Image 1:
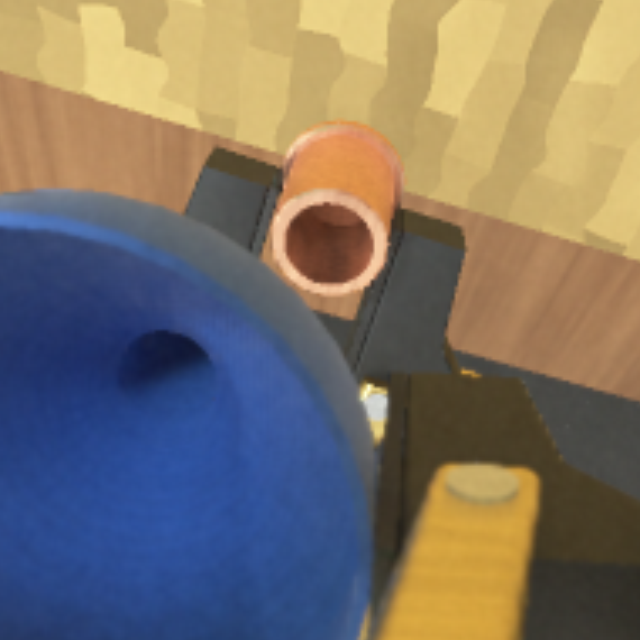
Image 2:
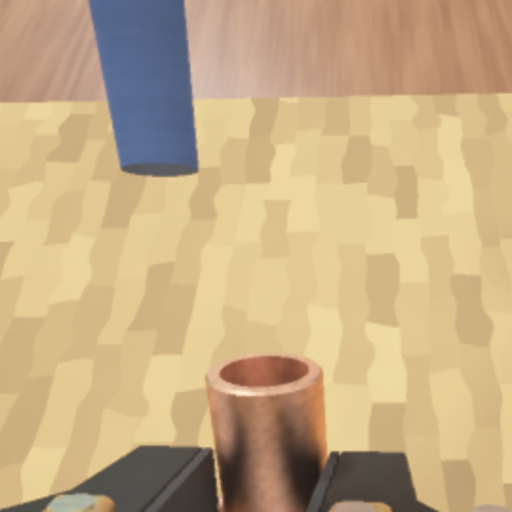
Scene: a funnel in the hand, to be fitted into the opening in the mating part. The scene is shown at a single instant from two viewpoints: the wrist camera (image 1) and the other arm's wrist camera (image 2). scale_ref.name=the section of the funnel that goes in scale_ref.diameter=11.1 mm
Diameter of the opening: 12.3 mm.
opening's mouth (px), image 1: (329, 244)
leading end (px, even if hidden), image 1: (223, 307)
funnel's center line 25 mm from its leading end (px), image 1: (174, 369)
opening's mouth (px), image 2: (264, 370)
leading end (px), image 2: (160, 170)
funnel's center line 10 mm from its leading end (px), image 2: (147, 78)
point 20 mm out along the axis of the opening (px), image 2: (250, 219)
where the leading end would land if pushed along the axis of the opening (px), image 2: (191, 367)
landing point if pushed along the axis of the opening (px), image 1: (255, 218)
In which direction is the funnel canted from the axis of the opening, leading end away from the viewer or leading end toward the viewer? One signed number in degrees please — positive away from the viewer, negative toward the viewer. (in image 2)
-15
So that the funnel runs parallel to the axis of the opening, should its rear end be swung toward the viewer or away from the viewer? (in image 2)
toward
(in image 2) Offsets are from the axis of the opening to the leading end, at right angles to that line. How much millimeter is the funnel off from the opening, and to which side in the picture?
9.8 mm to the left
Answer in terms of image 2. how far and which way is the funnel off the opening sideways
9.8 mm left
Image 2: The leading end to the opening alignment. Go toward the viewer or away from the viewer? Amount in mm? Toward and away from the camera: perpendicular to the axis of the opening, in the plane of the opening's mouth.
3.6 mm toward
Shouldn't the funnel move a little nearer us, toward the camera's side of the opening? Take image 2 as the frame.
Yes
